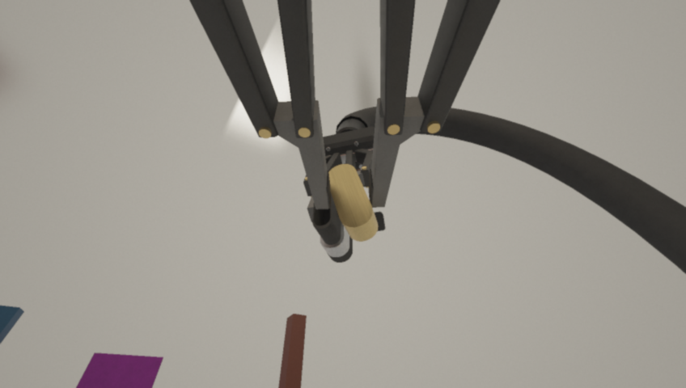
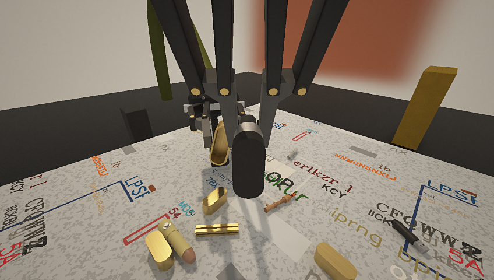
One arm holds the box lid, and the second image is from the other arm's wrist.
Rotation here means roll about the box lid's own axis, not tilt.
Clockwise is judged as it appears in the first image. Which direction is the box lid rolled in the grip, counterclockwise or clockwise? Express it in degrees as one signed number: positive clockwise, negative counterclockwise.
-16.4

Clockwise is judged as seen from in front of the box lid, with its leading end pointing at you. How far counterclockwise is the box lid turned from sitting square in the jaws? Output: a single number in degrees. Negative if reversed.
-16.4

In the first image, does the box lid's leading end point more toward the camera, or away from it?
away
